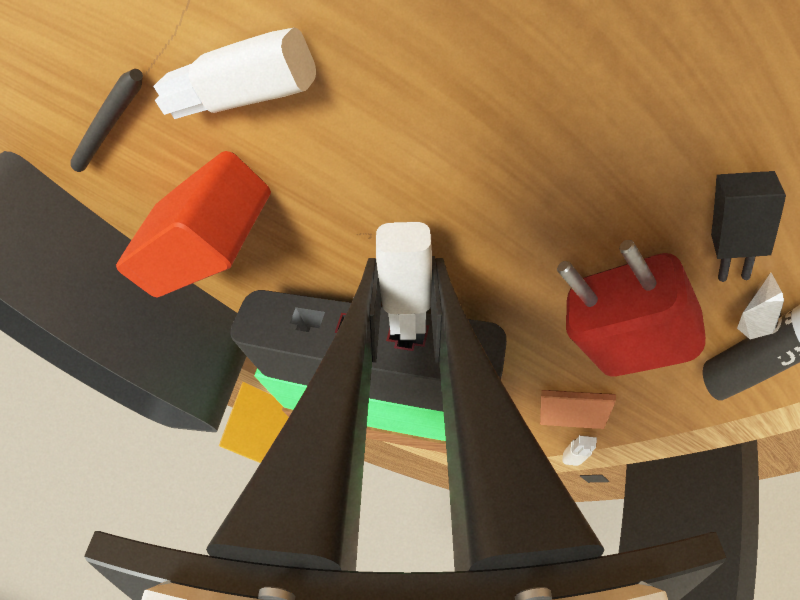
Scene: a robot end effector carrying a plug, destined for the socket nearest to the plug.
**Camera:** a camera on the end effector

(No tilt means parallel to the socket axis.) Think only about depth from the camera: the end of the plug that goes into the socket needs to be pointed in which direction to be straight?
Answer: Away from the camera

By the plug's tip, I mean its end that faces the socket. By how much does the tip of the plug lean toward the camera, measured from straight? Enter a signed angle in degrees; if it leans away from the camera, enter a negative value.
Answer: 2°

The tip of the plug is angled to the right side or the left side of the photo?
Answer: It is angled to the left side.

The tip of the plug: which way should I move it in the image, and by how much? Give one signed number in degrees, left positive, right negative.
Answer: -4°

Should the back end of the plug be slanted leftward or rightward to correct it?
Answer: It should be slanted leftward.

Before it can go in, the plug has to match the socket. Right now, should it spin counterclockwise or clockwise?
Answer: clockwise

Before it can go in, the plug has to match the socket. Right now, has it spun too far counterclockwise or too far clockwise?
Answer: counterclockwise

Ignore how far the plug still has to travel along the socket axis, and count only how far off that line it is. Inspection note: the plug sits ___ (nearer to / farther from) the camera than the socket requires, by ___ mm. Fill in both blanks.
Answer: Farther from, 1.2 mm

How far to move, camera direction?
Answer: 1.2 mm toward the camera.
